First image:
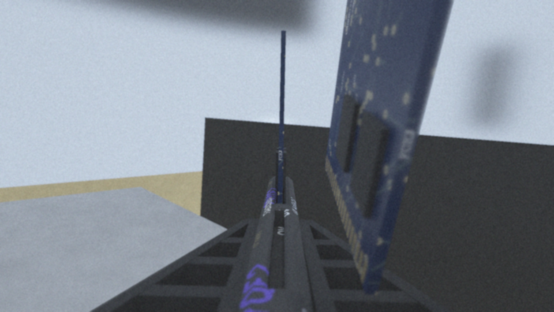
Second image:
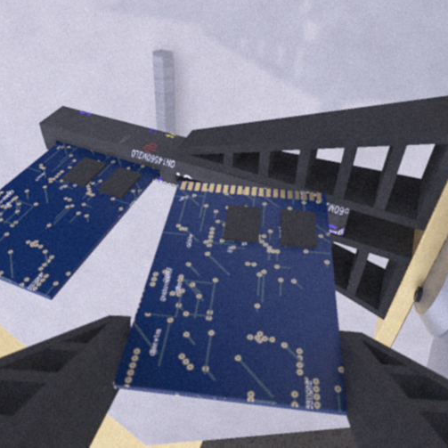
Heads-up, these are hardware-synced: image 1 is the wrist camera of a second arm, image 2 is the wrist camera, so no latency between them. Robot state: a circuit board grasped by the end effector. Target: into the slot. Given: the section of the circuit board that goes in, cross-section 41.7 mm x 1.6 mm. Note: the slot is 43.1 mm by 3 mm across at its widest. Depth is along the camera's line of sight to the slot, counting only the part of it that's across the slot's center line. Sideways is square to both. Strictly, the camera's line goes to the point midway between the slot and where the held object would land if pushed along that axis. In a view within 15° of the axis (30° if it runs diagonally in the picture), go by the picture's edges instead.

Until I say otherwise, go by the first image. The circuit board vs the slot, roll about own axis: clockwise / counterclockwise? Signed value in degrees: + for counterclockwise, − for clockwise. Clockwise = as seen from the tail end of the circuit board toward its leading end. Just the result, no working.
+0.6
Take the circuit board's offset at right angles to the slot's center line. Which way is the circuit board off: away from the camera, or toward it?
toward
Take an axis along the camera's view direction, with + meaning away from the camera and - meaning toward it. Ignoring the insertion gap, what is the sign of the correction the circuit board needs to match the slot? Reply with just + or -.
+
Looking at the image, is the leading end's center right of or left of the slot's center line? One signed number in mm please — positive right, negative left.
+14
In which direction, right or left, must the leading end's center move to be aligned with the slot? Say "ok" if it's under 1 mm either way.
Left
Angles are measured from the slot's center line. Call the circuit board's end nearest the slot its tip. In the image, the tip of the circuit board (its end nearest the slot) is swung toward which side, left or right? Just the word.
left
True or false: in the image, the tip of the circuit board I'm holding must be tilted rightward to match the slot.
True
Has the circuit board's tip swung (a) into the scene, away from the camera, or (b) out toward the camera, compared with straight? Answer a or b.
a
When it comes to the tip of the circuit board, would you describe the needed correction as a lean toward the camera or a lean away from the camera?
Toward
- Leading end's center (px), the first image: (342, 210)
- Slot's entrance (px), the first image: (278, 235)
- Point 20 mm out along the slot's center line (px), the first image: (280, 151)
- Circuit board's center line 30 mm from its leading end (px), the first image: (368, 54)
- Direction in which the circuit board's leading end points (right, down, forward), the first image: [-0.06, 0.92, 0.38]
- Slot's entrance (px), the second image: (234, 195)
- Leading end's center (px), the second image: (251, 188)
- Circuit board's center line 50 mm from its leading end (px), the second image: (234, 342)
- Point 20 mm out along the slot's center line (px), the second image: (208, 236)
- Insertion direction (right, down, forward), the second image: [0.38, -0.62, 0.68]
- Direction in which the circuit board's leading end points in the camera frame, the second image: [0.11, -0.64, 0.76]
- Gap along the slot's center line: 9 mm
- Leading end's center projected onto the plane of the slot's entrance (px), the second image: (261, 170)
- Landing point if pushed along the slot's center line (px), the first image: (340, 252)
